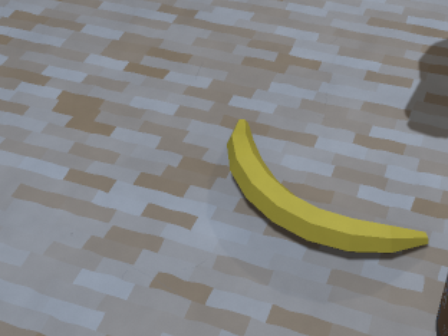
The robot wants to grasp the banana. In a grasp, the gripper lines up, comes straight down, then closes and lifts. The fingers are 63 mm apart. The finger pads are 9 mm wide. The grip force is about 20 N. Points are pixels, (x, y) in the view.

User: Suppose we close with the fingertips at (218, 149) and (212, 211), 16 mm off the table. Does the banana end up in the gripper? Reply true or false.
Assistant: false
